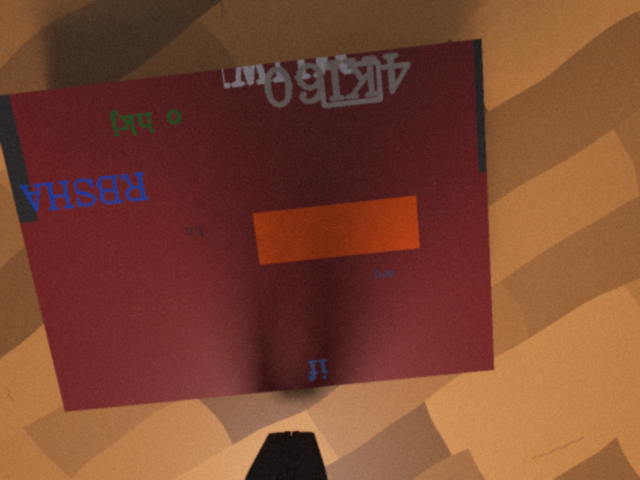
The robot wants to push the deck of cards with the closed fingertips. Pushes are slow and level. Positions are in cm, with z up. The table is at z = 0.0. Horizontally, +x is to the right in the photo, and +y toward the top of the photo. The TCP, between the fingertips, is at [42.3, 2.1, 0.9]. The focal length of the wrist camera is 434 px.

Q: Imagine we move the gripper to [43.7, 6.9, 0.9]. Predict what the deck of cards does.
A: It slides, and turns counterclockwise by about 20° (seen from above).

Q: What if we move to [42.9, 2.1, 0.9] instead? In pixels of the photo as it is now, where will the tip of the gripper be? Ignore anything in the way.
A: [315, 440]

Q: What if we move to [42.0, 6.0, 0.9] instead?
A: [280, 297]

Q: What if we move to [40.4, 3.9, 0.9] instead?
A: [219, 375]
